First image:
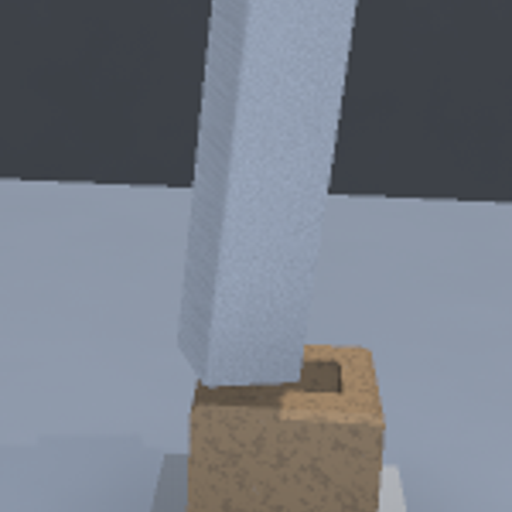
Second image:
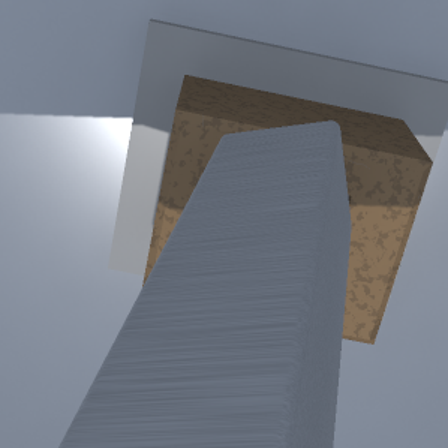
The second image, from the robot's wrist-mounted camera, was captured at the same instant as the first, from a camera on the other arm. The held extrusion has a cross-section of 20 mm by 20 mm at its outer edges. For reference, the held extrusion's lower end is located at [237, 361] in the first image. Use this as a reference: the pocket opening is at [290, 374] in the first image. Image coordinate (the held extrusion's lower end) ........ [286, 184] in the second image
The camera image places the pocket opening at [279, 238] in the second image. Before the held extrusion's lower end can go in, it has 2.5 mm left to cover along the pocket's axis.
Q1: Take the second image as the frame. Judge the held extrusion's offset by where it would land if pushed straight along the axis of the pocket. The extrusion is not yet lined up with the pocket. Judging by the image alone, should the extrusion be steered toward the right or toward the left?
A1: Toward the left
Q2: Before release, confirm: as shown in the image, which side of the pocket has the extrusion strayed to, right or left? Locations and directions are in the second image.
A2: Right
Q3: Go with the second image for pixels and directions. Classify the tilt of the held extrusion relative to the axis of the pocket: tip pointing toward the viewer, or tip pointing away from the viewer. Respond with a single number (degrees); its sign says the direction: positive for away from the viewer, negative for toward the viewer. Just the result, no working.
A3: -1
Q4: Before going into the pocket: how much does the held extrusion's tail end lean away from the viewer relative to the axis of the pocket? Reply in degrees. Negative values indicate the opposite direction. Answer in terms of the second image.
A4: 1
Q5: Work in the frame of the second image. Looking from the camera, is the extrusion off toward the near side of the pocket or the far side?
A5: Near side
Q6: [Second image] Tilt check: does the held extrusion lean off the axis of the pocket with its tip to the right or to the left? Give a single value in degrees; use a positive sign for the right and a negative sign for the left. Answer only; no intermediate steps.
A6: 9
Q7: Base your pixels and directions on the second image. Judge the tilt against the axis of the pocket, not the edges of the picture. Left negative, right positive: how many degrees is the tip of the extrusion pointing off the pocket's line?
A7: 9°
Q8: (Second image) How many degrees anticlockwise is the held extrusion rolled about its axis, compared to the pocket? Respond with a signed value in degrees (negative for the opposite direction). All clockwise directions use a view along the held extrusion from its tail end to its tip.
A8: 22
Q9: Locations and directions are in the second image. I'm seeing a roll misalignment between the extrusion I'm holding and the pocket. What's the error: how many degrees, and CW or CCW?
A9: 22° CCW
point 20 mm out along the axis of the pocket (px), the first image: [296, 277]
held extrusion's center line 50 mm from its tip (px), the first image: [268, 116]
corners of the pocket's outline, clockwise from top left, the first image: [241, 355], [340, 361], [343, 393], [237, 388]
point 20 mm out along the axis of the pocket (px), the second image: [285, 285]
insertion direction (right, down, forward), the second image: [0.04, -0.43, 0.90]
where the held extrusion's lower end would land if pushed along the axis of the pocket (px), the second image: [285, 179]
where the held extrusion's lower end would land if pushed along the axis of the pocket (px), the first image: [236, 373]
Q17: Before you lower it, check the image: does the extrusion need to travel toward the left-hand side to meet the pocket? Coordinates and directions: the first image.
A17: No
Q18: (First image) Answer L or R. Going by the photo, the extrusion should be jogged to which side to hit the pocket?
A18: R
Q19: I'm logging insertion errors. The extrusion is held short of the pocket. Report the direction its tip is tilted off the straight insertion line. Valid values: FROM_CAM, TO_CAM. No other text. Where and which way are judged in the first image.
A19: FROM_CAM
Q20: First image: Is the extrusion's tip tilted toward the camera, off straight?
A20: No.
